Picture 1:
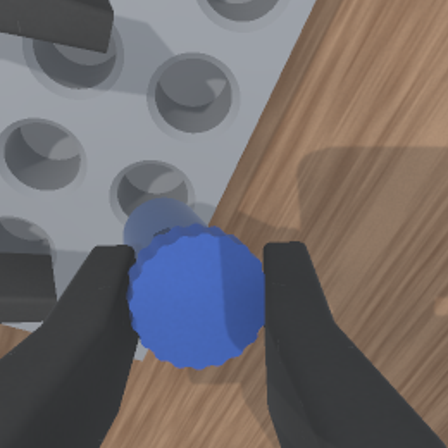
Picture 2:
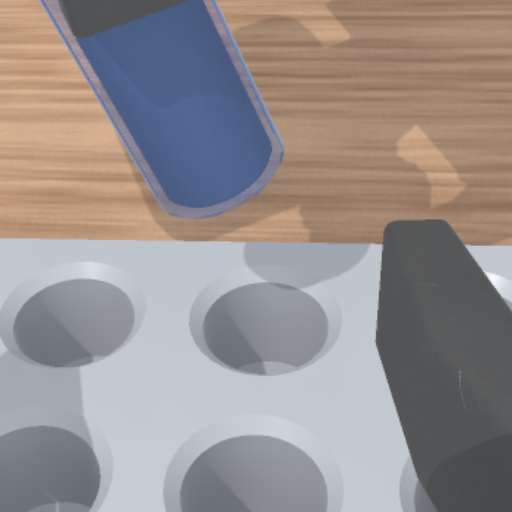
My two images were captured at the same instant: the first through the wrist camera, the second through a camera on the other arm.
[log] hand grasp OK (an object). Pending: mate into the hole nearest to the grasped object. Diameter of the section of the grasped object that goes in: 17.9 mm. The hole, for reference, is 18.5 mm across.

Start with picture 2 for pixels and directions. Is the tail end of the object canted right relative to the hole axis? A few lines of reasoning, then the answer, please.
Tip at [222, 177]
20 mm back along its center line: [155, 49]
If it were straight, that would be at [213, 41]
The difference has a component of 59.6 px left
At about 8.49 px/mm, that's 59.6 / 8.49 = 7.0 mm
Its tail end leans asin(7.0 / 20) = 20° that way, so its tip points right
=> no
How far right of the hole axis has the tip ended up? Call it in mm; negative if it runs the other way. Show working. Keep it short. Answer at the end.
Tip at [222, 177], hole at [264, 317]
Gap along the axis ≈ 24.4 mm
Pushed straight in, it lands at [231, 308]
Its miss has a component of 32.5 px left
Scale that way ≈ 6.83 px/mm
Offset = 32.5 / 6.83 = 4.8 mm
=> -4.8
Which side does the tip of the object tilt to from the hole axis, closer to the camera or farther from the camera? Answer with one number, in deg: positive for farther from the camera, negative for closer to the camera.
-4
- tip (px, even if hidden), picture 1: [162, 236]
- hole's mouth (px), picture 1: [152, 199]
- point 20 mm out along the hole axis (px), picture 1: [149, 240]
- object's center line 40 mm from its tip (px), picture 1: [195, 291]
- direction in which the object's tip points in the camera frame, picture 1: [-0.25, -0.26, 0.93]
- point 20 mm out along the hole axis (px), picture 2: [261, 211]
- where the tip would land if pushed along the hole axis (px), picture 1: [165, 185]
